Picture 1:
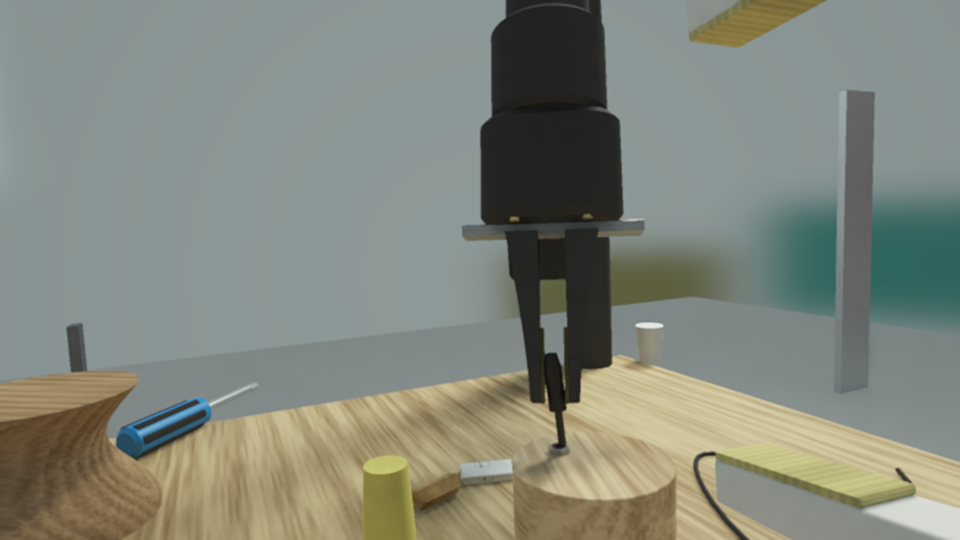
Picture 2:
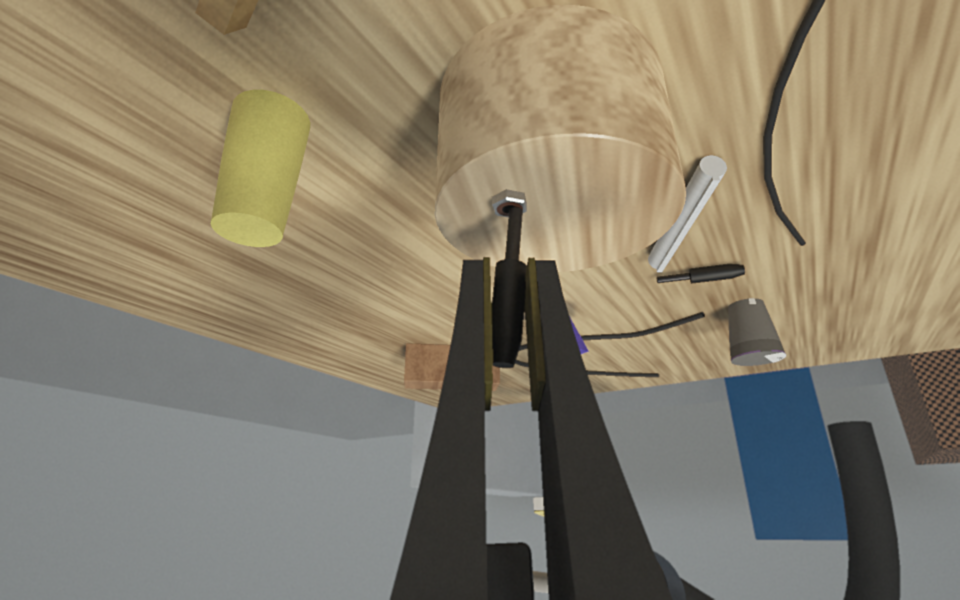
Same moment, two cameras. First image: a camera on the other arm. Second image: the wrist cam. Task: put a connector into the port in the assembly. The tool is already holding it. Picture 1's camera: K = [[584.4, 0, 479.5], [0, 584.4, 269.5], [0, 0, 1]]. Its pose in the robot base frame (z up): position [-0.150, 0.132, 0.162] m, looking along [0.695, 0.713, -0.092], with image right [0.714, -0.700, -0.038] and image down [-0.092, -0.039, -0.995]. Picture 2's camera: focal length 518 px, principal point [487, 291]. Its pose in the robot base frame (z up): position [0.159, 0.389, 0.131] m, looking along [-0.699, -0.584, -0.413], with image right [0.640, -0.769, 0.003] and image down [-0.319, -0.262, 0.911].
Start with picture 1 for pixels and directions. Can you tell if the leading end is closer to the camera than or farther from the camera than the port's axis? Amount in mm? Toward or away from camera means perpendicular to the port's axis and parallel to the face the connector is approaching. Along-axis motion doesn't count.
0.5 mm farther
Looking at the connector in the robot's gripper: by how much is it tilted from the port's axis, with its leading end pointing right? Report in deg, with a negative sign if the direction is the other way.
5
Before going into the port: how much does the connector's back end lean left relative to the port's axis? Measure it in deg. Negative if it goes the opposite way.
5
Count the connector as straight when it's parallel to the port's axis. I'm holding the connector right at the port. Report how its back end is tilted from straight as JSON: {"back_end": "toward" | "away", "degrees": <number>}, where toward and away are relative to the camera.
{"back_end": "toward", "degrees": 2}
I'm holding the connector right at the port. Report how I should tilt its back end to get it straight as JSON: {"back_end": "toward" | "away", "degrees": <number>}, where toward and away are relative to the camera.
{"back_end": "away", "degrees": 2}
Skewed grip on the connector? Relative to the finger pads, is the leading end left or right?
right
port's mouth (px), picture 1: [558, 445]
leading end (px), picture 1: [562, 445]
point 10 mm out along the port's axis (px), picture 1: [558, 425]
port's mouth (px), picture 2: [509, 209]
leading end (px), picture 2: [516, 209]
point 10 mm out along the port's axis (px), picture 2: [510, 239]
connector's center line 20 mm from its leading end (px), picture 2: [510, 272]
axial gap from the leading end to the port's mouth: 0.3 mm
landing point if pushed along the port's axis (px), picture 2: [516, 208]
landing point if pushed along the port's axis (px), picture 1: [562, 445]
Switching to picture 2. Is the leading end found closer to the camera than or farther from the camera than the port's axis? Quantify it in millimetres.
0.3 mm closer
